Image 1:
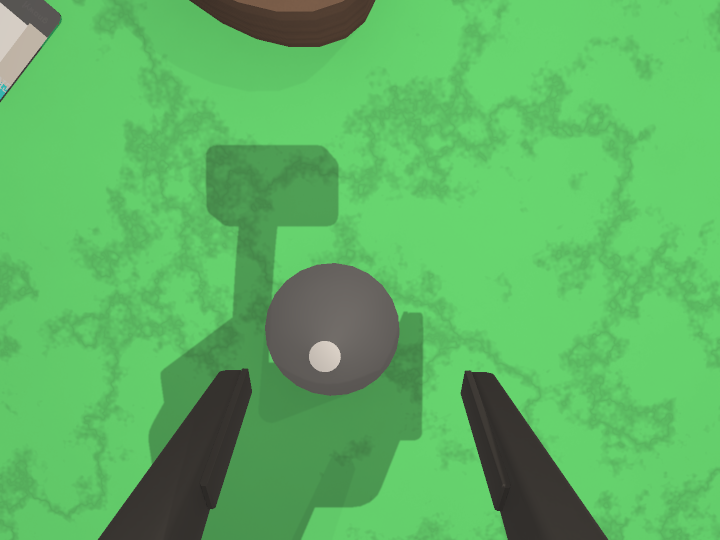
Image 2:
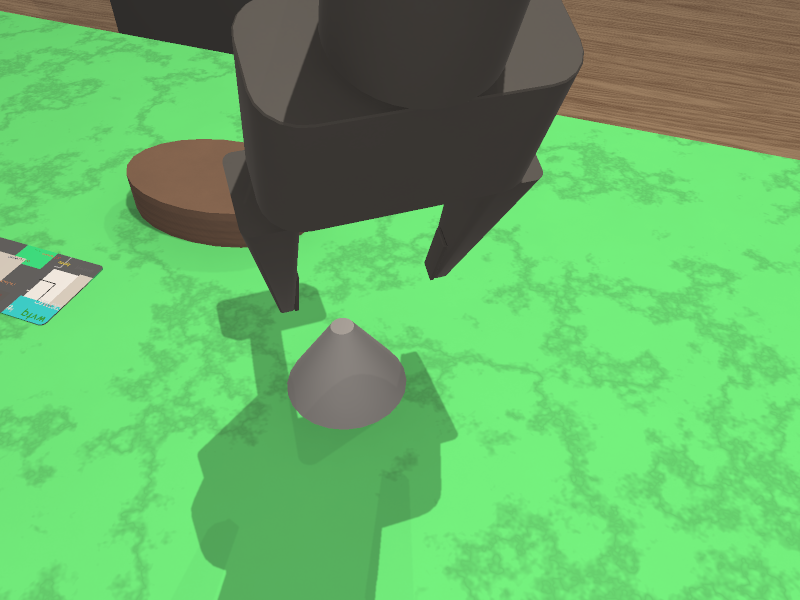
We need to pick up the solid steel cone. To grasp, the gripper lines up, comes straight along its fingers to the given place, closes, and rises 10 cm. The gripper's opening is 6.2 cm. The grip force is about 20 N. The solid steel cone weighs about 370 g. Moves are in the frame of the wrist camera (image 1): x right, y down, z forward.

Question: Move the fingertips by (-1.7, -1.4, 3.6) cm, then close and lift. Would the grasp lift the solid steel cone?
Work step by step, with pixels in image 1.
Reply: Open fingertips: (233, 317) and (394, 318)
Their height above the table: 2.6 cm
Way in: clear.
The fingers overlap it by 1.8 cm from their tips.
They meet a corner or a slope.
That's too steep for friction to hold.
Answer: No

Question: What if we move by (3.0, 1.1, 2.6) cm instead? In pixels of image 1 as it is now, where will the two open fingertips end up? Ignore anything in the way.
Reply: (355, 389) and (527, 391)

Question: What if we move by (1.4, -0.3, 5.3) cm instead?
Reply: (318, 338) and (463, 339)

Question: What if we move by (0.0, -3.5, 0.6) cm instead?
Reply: (255, 260) and (457, 262)

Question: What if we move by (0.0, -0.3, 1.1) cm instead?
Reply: (260, 361) and (453, 362)
